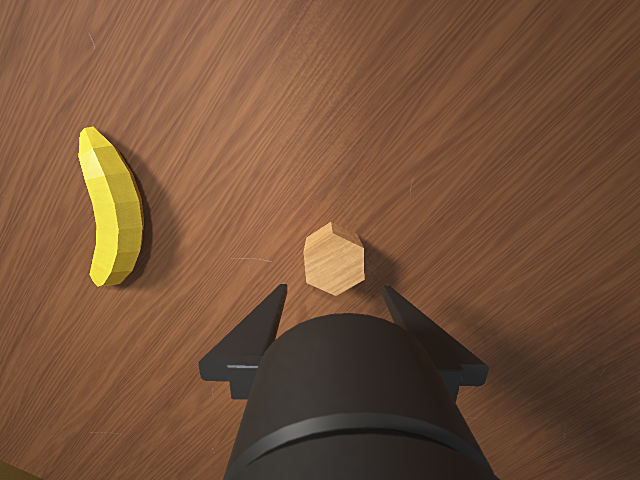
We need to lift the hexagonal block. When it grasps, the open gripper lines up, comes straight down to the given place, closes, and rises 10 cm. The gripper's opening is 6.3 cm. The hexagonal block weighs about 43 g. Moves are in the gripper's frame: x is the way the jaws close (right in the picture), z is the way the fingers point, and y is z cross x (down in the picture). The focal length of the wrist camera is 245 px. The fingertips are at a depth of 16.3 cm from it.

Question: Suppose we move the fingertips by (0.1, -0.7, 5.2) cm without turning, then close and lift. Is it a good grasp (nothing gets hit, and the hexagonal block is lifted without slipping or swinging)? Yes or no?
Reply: Yes

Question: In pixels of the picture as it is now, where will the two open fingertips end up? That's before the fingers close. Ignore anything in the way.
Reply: (296, 251) and (369, 252)
